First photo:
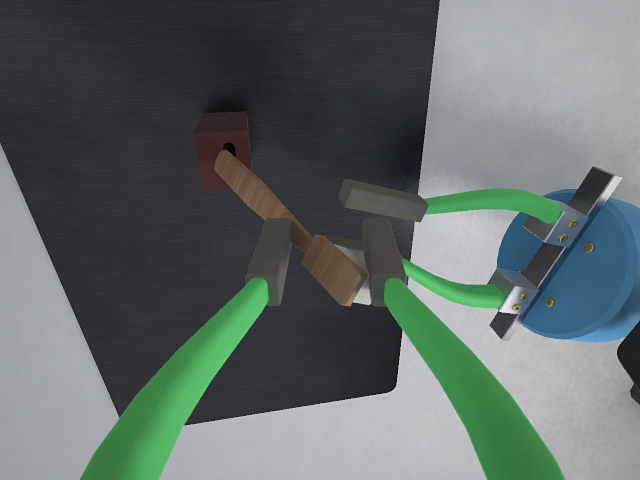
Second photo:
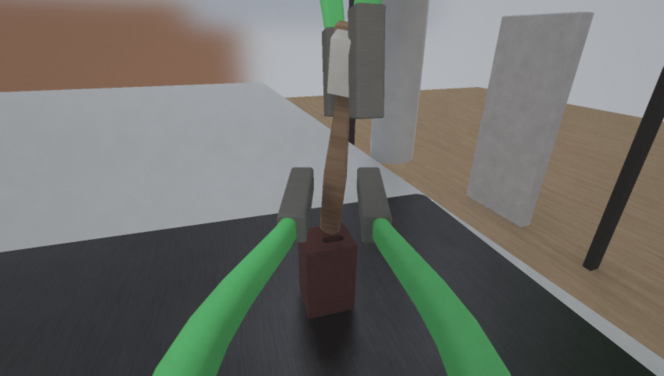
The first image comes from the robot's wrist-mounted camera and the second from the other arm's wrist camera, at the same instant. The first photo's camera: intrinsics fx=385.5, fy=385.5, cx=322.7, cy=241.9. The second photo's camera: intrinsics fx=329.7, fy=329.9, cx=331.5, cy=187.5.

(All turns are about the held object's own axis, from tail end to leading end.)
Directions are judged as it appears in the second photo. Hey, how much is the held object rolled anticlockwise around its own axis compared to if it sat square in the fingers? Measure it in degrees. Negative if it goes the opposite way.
-33
